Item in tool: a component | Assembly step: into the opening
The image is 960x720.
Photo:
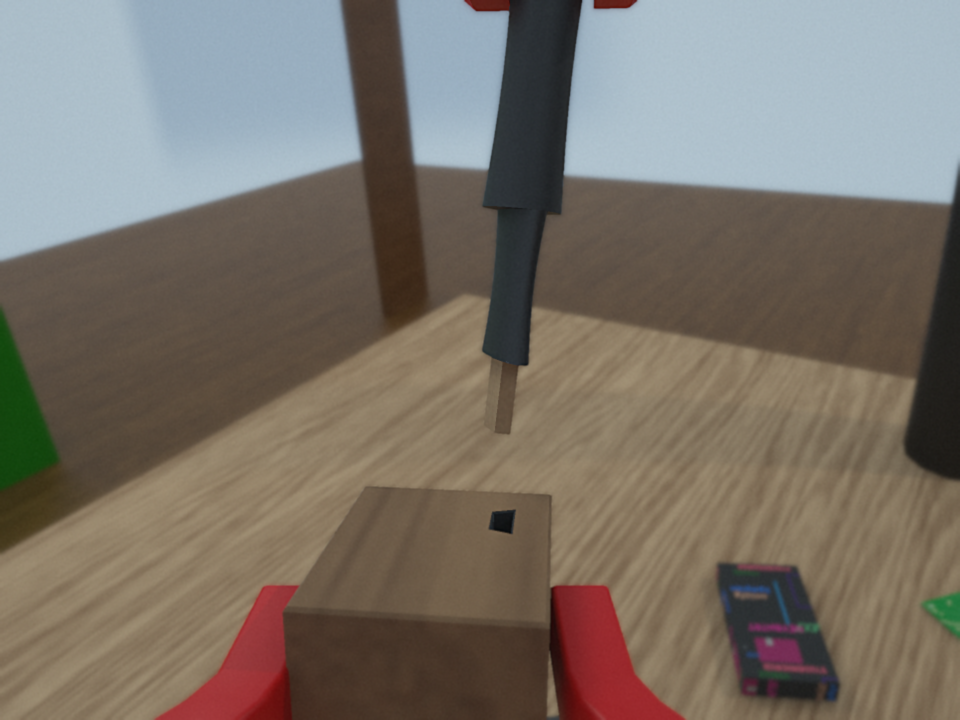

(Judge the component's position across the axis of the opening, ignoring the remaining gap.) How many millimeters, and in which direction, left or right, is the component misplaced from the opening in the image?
1.0 mm, left

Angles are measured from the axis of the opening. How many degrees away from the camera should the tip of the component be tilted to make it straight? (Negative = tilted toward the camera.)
5°

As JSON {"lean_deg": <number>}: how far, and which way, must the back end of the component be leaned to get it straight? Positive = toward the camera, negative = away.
{"lean_deg": 5}

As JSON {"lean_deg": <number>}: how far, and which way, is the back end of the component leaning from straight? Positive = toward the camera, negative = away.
{"lean_deg": -5}

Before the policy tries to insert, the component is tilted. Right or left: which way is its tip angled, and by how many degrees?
Left, 6 degrees

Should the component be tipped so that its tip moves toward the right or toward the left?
Its tip should move toward the right.

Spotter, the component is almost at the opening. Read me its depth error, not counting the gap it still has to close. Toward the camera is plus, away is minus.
-16.9 mm

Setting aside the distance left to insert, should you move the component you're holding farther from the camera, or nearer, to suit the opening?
Nearer

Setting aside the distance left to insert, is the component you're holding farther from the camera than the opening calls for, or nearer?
Farther
